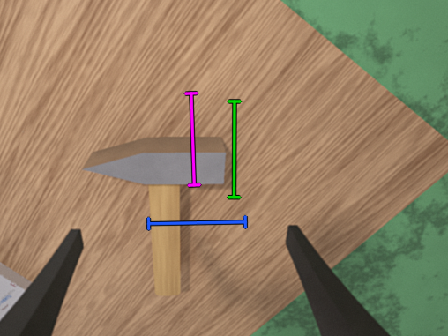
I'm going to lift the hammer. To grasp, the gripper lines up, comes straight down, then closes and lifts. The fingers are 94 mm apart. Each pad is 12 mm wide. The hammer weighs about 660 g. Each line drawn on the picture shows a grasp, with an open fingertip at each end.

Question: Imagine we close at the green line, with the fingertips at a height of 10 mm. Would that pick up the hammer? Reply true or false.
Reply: false
